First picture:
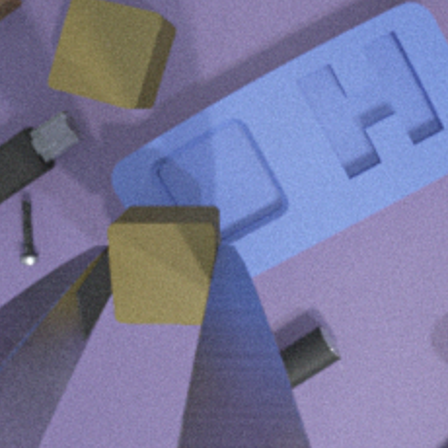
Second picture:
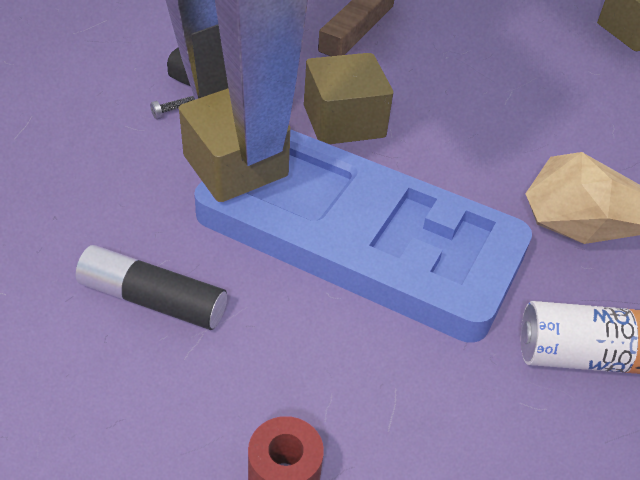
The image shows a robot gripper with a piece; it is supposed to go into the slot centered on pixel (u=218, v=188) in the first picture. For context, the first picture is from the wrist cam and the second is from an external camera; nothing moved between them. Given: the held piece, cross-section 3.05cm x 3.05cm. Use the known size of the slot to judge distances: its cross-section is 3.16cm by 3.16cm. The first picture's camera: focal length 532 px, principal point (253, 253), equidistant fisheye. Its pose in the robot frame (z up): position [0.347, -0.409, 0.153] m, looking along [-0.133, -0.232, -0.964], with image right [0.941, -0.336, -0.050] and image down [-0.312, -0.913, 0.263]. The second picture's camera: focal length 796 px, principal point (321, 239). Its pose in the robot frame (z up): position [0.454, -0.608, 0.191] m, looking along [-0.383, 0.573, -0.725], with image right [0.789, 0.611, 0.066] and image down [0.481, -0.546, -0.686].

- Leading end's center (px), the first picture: (173, 251)
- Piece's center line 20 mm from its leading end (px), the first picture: (164, 272)
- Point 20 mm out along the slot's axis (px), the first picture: (210, 198)
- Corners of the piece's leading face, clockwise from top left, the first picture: (125, 205), (220, 205), (221, 295), (131, 294)
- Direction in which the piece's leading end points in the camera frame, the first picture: [0.00, -0.30, 0.95]
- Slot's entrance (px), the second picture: (299, 178)
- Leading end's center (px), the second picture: (235, 163)
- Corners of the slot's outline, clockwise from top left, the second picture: (284, 141), (354, 169), (316, 218), (242, 187)
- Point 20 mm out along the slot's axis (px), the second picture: (302, 137)
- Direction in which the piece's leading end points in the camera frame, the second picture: [-0.06, 0.64, 0.77]
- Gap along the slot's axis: 5 mm
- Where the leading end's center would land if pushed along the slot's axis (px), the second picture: (235, 173)
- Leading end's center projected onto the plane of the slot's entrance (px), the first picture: (176, 247)
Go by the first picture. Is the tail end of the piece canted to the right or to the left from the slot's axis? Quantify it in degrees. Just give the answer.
Right, 2.9°
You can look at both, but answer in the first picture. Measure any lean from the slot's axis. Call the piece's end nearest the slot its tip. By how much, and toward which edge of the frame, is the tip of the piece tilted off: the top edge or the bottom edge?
2.1° toward the top edge
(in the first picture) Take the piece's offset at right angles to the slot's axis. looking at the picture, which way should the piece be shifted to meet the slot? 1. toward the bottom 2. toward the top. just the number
2
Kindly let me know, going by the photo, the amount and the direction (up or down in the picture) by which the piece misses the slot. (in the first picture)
Down, 20 mm
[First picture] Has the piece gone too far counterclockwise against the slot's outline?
No
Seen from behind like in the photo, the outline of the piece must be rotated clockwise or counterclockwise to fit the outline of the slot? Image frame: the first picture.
counterclockwise
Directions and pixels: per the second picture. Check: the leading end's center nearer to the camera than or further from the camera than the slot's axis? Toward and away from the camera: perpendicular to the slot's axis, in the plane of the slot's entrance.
Further
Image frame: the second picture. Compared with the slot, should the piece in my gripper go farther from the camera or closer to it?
It should go closer to the camera.
